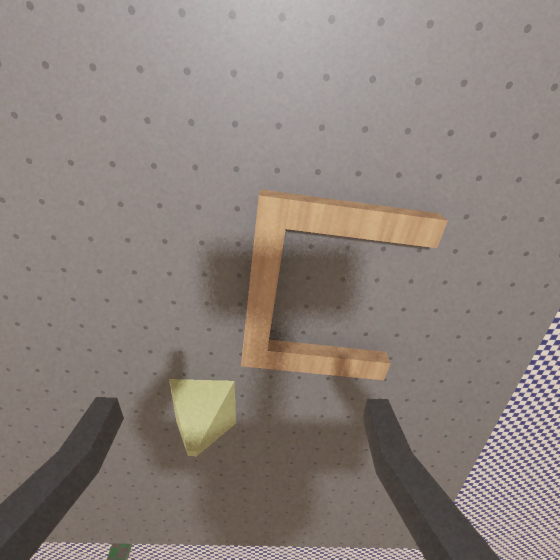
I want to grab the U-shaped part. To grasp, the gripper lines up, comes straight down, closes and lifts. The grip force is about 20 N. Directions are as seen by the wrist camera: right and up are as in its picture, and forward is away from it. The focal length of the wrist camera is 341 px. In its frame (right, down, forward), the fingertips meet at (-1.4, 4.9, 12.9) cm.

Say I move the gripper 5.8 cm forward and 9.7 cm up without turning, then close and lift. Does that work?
No.
